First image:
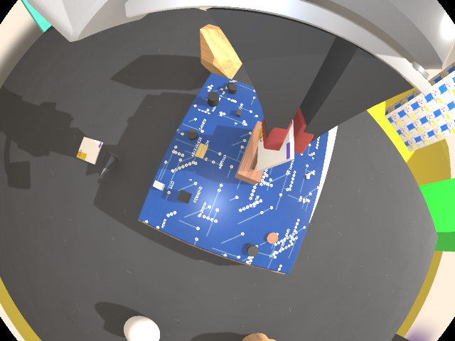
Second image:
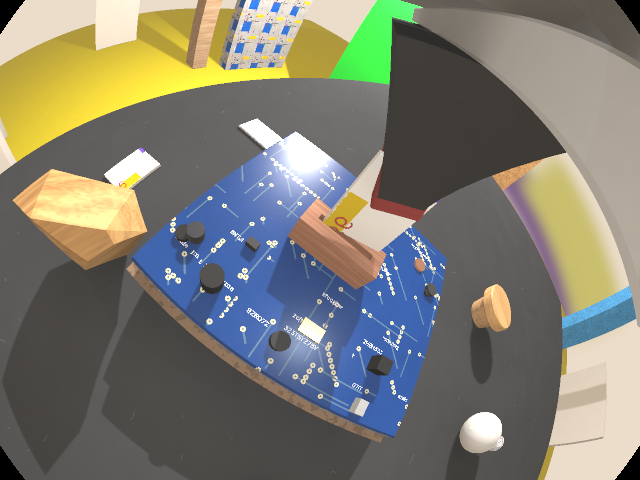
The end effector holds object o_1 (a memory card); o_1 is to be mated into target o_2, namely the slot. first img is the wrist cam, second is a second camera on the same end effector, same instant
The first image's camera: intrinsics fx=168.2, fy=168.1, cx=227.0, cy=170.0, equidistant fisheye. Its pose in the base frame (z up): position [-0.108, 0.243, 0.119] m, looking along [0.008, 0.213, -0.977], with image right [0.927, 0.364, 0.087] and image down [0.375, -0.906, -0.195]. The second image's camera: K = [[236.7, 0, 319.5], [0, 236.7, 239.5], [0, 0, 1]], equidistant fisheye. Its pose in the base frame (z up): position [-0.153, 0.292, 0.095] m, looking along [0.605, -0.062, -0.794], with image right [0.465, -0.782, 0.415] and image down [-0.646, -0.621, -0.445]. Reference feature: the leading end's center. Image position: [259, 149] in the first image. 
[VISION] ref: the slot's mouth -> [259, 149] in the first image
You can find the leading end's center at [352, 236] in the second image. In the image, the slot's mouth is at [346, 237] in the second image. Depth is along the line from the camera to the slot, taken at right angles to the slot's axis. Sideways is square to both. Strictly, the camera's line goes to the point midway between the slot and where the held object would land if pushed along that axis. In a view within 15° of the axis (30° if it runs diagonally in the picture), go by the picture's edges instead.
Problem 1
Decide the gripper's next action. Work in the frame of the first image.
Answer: Tilt the memory card's tail end 7.4° left and 2.4° up in the image, pivoting on its leading end. Roll it 16.3° clockwise, as seen from its tail end. Move the memory card 1.0 mm up in the image. Then guide it straight in.
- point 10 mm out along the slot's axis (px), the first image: [264, 143]
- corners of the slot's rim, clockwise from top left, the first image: [263, 130], [267, 132], [254, 170], [249, 168]
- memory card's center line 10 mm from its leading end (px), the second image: [368, 219]
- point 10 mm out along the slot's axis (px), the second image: [361, 223]
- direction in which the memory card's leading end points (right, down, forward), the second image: [-0.47, 0.53, 0.70]
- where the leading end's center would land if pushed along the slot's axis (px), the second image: [348, 239]
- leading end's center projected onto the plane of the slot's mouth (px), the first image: [258, 151]
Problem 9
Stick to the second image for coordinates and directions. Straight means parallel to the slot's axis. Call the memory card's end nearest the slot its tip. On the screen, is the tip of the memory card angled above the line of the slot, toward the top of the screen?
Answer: No
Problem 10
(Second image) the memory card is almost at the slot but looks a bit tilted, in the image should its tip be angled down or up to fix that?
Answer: its tip should be angled up.
